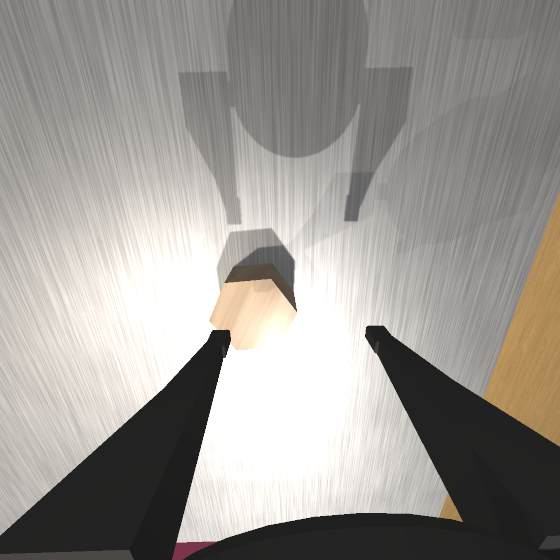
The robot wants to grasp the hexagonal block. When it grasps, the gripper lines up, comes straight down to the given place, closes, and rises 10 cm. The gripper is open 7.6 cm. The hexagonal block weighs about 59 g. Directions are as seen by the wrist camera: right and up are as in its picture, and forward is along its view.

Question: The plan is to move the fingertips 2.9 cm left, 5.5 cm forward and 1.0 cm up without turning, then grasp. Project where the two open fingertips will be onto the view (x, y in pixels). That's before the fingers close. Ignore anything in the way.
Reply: (208, 307) and (304, 304)

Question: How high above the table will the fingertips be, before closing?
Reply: 1.7 cm

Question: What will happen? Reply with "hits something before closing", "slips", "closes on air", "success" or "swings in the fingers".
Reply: success

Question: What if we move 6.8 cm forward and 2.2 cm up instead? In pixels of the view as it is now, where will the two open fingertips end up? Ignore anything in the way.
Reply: (247, 290) and (336, 288)

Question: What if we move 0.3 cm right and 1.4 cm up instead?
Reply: (236, 311) and (370, 307)

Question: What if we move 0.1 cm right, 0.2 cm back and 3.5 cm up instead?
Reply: (232, 272) and (368, 269)

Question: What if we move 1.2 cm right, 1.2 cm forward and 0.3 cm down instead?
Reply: (254, 336) and (377, 332)

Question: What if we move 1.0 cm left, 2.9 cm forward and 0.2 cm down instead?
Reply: (224, 328) and (334, 325)

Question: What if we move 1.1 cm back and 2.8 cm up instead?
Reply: (226, 285) and (372, 281)
